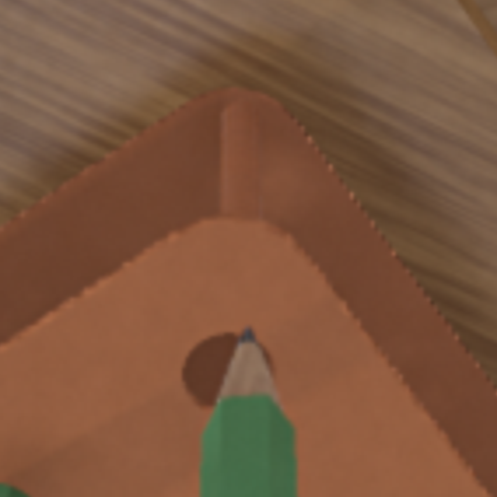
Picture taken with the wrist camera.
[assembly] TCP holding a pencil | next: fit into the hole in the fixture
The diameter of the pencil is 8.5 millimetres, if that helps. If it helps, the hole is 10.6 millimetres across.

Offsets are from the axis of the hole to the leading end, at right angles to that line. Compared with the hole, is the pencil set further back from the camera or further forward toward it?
Further forward

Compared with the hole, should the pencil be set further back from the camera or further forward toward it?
Further back

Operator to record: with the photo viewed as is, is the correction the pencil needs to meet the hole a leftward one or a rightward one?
Leftward

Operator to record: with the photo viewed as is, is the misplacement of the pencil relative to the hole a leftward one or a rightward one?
Rightward
